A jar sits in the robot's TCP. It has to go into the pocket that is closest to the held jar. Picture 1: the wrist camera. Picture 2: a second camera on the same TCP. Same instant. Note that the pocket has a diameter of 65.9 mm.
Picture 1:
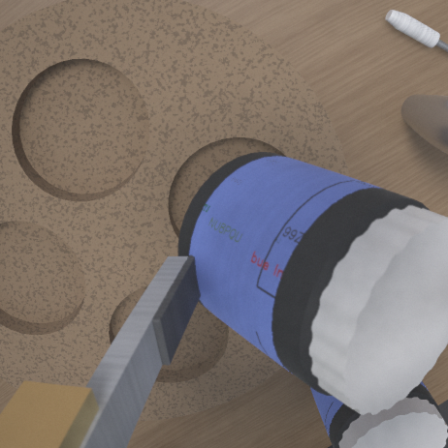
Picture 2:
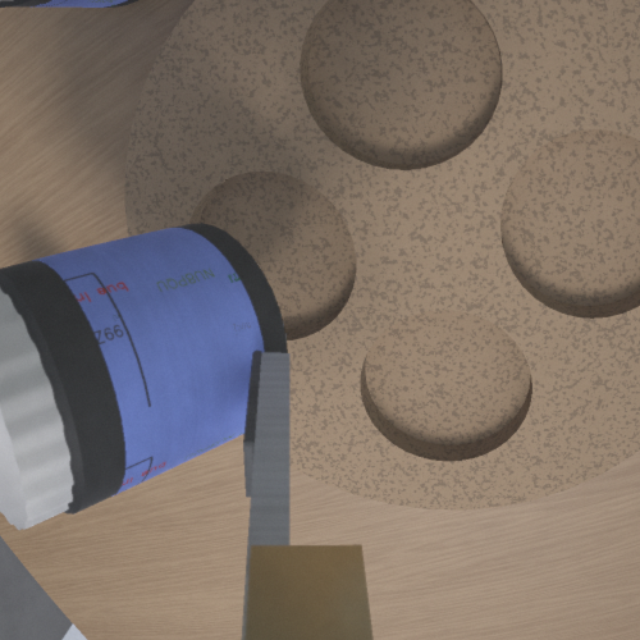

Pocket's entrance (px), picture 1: (237, 205)
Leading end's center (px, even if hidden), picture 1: (248, 233)
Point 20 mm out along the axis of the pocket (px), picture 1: (241, 220)
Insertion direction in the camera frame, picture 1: [-0.27, -0.44, 0.85]
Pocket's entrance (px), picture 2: (267, 259)
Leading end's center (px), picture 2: (218, 327)
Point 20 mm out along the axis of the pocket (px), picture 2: (249, 278)
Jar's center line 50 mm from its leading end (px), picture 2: (70, 378)
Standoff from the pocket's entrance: 47.7 mm
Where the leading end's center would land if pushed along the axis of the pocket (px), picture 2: (266, 273)
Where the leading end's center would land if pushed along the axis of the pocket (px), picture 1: (236, 194)
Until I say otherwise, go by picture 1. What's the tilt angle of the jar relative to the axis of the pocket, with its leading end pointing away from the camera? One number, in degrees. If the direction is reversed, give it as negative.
-9
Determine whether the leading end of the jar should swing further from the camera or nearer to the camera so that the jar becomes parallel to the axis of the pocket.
Further
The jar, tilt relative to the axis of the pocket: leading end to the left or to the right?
Left
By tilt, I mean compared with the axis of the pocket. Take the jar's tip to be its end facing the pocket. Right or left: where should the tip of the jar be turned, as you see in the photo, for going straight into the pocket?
right
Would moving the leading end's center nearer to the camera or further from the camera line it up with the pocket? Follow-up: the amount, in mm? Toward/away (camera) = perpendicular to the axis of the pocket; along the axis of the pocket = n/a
Further, 5.3 mm
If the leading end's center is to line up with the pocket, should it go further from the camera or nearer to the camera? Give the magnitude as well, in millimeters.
Further, 5.3 mm
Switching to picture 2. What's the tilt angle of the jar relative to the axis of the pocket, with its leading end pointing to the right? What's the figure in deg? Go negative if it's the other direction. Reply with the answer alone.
+30
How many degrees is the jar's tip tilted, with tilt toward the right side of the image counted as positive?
30°
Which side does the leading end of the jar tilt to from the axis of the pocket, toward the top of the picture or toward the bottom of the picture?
Down
